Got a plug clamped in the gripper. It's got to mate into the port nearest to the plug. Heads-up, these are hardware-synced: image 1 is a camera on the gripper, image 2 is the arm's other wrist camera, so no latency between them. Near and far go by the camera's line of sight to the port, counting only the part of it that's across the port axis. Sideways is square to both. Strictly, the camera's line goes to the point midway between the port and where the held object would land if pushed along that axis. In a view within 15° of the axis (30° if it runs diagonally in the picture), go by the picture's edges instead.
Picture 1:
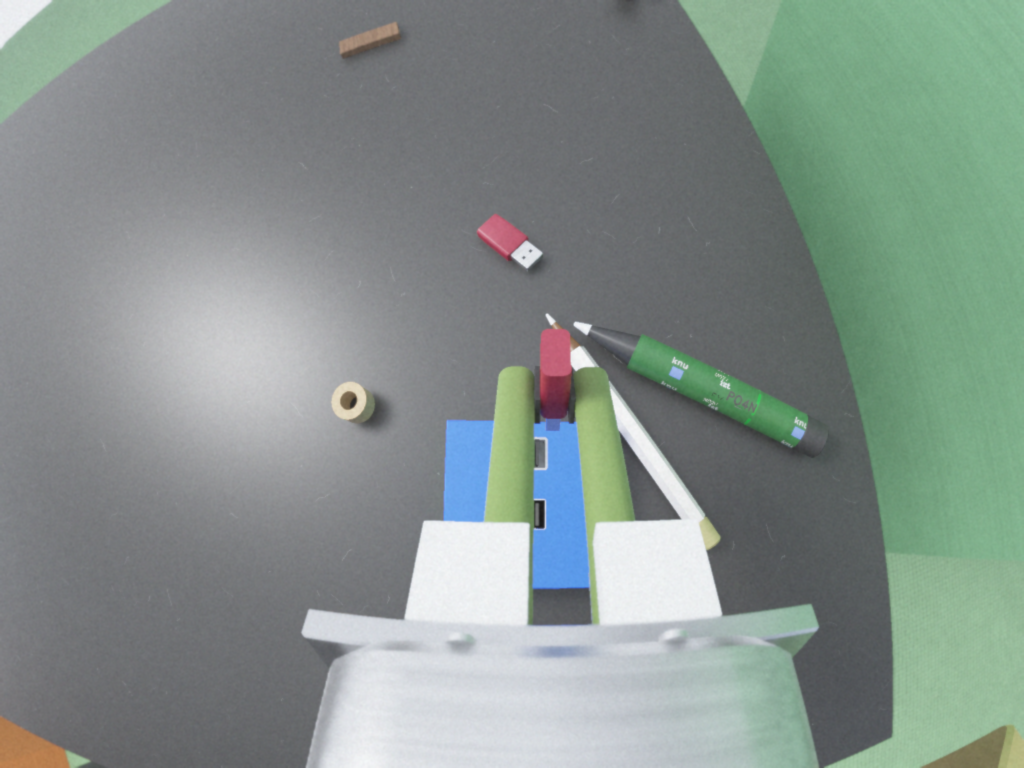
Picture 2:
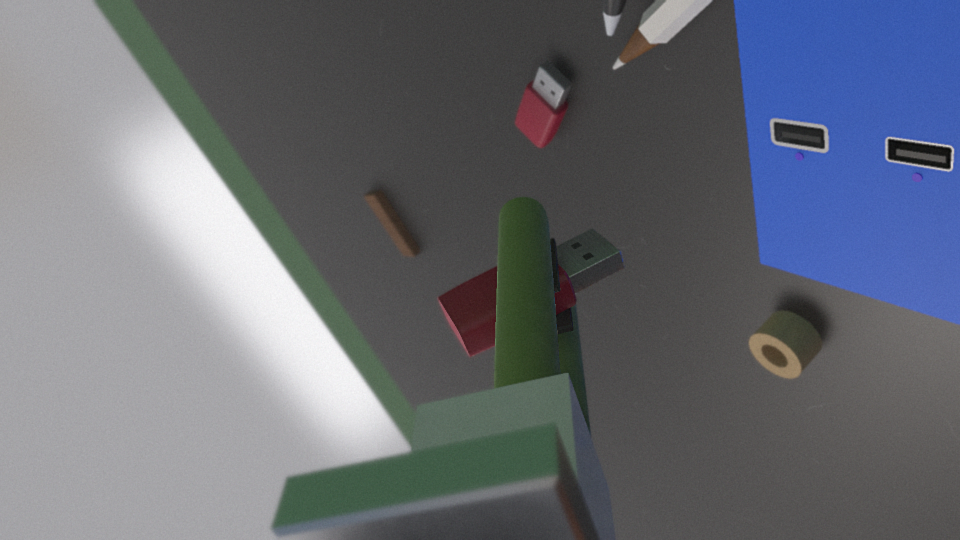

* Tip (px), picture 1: (552, 415)
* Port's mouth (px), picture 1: (539, 453)
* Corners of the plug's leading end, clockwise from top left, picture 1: (545, 399), (558, 399), (559, 431), (545, 431)
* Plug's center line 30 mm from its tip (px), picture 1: (555, 363)
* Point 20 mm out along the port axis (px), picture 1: (542, 448)
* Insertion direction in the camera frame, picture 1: [-0.01, 0.24, 0.97]
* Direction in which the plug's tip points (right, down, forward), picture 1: [0.04, 0.53, 0.85]
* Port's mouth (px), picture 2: (798, 135)
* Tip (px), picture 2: (608, 247)
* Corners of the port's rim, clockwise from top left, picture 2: (773, 121), (824, 128), (825, 149), (774, 141)
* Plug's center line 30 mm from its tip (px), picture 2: (479, 313)
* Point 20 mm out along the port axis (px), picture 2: (745, 175)
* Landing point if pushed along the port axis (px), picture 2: (771, 127)
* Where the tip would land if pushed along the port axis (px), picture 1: (541, 438)
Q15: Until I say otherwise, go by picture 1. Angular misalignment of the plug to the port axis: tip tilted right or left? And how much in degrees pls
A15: Right, 3 degrees
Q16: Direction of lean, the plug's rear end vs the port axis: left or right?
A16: Left
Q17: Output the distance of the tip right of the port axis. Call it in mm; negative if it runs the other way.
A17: 1.0
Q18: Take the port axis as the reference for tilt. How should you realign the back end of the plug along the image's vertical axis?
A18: Tilt it down
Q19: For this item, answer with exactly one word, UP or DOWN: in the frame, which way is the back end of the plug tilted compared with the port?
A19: UP
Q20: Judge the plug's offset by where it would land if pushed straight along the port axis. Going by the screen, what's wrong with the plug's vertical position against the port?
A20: It's high
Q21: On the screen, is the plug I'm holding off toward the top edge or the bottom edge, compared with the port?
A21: top
